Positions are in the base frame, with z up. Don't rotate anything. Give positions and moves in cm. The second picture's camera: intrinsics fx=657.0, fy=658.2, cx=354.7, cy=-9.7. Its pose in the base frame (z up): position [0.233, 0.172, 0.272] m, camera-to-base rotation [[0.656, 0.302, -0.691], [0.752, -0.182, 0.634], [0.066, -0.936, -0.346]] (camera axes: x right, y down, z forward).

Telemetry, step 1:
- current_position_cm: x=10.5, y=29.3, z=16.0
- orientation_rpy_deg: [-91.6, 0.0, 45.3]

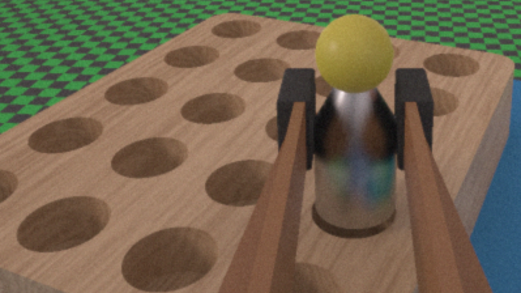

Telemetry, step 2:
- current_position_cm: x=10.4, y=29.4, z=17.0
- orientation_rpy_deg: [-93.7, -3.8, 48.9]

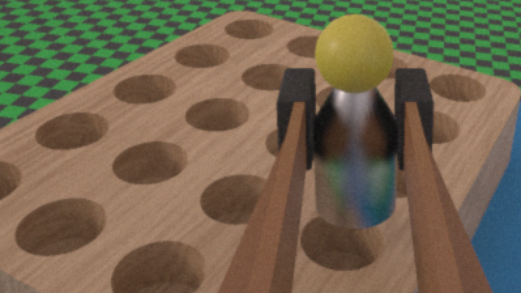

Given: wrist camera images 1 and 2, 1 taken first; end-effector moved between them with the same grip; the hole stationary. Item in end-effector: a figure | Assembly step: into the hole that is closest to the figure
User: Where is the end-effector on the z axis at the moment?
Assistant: 17.0
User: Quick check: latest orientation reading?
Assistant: [-93.7, -3.8, 48.9]
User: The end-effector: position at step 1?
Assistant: x=10.5, y=29.3, z=16.0
